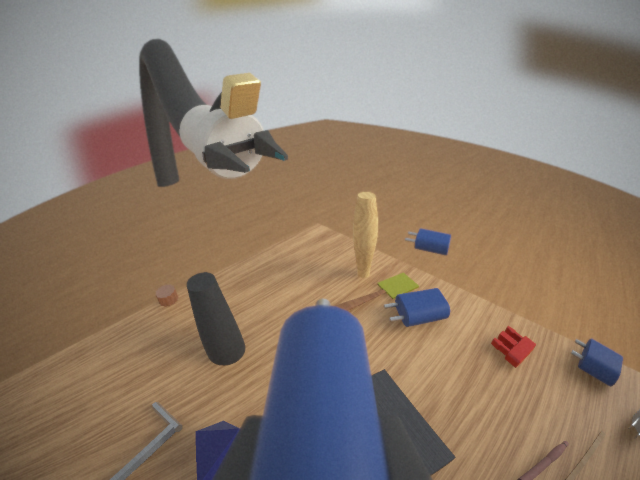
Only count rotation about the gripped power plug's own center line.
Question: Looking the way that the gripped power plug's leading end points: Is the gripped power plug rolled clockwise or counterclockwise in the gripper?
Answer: Counterclockwise

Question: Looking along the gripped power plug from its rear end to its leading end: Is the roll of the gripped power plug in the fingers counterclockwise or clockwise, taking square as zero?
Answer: Counterclockwise
